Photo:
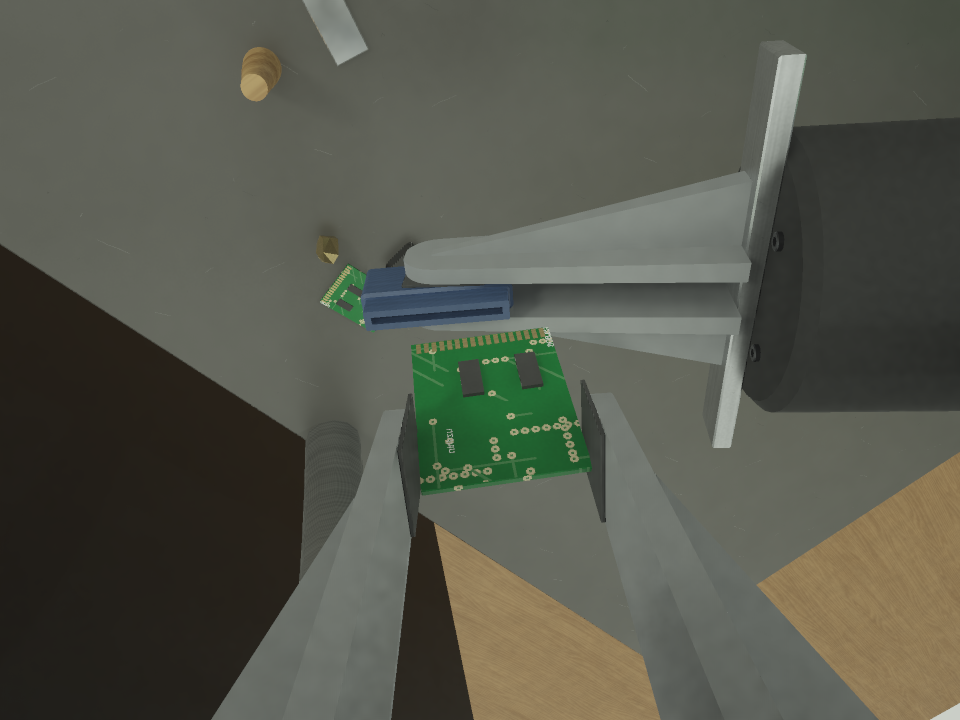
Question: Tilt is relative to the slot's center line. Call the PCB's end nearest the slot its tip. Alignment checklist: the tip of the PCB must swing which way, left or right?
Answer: right

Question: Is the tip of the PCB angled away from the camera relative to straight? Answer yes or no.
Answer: no

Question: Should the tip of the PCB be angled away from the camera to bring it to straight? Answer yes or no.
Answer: yes

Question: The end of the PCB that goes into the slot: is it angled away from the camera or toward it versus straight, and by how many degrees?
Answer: Toward the camera, 7°

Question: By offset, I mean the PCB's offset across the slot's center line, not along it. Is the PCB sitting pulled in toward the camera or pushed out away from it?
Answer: Pulled in toward the camera, 1.0 mm.

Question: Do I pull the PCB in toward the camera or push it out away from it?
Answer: Push it out away from the camera, 1.0 mm.

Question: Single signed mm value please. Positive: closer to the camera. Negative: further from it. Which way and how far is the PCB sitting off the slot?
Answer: 1.0

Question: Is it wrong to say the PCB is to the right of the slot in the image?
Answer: No

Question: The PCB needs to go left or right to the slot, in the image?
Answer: Left

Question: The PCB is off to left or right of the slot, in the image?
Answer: Right
